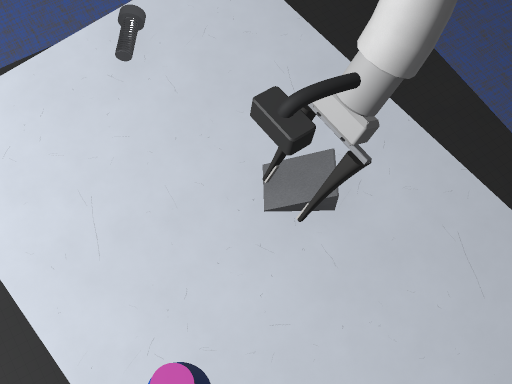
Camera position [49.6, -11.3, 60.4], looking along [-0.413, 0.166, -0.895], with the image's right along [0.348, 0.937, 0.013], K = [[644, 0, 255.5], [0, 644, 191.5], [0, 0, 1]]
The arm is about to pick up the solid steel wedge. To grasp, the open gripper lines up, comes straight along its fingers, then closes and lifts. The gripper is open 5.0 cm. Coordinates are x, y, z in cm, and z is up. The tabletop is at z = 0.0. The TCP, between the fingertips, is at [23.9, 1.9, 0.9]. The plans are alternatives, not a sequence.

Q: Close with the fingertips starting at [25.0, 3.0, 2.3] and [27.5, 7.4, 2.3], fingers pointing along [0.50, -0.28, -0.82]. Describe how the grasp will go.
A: It slips out of the fingers as they lift.

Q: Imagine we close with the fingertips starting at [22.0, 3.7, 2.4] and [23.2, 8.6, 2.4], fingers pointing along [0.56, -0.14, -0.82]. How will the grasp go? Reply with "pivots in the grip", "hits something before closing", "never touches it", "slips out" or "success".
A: slips out
